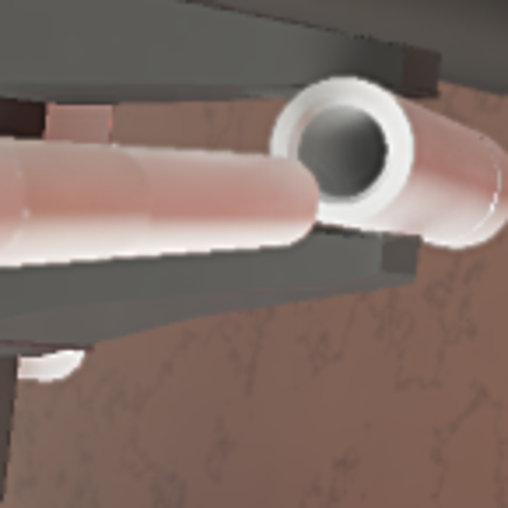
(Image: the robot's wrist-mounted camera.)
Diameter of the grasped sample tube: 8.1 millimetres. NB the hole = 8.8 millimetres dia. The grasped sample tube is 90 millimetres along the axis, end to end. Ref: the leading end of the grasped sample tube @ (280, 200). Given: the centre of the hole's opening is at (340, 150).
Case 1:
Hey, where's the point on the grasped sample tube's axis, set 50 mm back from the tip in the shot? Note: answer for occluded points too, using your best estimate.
(73, 201)

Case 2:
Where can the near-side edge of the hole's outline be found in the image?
(384, 162)

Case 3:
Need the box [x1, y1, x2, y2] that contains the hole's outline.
[295, 104, 386, 197]

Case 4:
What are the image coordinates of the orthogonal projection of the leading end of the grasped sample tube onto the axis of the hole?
(322, 145)

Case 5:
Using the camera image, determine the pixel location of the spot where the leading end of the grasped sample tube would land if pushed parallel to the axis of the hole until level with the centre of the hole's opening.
(298, 204)

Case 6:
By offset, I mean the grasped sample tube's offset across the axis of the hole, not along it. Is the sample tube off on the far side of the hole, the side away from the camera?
Yes

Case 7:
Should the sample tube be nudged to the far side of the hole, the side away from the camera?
No

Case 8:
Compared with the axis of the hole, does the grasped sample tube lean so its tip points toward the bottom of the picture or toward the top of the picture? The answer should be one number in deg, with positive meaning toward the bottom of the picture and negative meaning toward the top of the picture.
-4

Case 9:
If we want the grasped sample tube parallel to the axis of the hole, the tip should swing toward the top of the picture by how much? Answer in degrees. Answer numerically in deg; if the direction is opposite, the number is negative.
-4
